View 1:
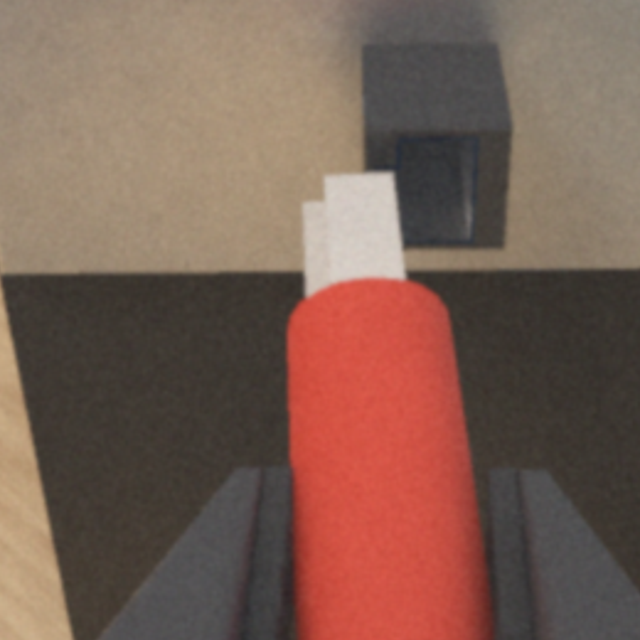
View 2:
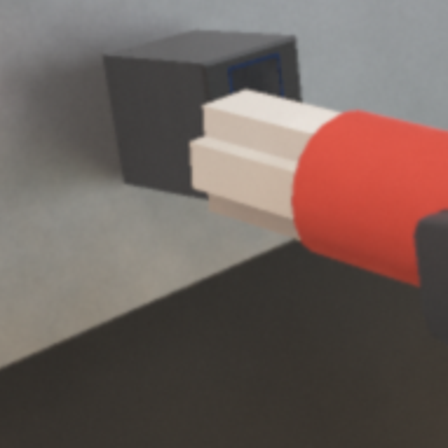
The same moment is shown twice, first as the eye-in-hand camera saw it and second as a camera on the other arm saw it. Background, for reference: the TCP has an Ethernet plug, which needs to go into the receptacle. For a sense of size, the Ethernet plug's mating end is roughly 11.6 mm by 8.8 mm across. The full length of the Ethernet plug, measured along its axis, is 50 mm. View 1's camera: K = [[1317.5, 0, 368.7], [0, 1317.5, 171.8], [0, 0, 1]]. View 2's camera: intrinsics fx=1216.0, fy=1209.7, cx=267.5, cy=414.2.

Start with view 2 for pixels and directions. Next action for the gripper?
Tilt the Ethernet plug's back end 6° toward the top of the picture and 5° to the near side, pivoting on its tip. Move the Ethernet plug 4 mm toward the top of the picture and 7 mm to the far side. Then push it straight in.
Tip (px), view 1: [358, 216]
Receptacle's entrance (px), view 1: [436, 191]
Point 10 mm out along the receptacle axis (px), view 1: [441, 251]
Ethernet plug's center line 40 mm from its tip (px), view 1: [389, 568]
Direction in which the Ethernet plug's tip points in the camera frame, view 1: [-0.07, -0.65, 0.76]
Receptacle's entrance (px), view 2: [260, 118]
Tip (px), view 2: [225, 150]
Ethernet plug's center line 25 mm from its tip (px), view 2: [417, 204]
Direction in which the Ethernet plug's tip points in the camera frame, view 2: [-0.75, -0.33, 0.57]
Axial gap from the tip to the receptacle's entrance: 2 mm
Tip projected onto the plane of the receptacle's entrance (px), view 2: [210, 148]
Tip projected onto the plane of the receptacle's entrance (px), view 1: [358, 203]

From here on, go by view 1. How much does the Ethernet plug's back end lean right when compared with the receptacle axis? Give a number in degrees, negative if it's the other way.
3

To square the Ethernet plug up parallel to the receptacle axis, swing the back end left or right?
Left
